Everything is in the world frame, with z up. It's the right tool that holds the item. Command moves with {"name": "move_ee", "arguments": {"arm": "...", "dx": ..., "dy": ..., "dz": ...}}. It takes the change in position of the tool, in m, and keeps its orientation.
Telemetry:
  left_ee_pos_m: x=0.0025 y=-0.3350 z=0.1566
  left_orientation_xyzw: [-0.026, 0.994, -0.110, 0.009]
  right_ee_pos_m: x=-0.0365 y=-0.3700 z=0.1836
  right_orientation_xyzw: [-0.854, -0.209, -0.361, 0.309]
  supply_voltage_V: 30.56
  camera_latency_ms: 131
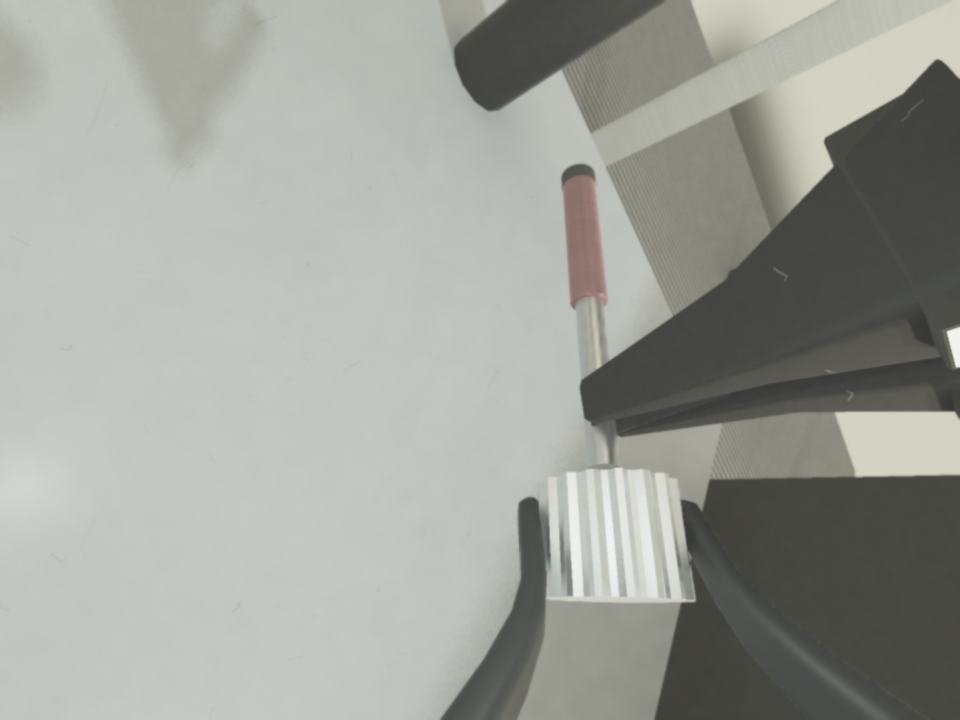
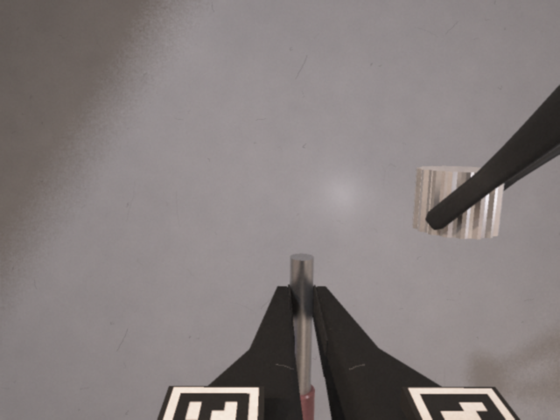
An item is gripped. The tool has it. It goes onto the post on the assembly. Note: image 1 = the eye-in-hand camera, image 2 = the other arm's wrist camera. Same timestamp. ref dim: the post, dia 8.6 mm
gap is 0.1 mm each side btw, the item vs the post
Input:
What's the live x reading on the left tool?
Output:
0.0025 m

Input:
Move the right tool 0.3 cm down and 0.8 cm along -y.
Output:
{"name": "move_ee", "arguments": {"arm": "right", "dx": 0.0000, "dy": -0.0080, "dz": -0.0030}}
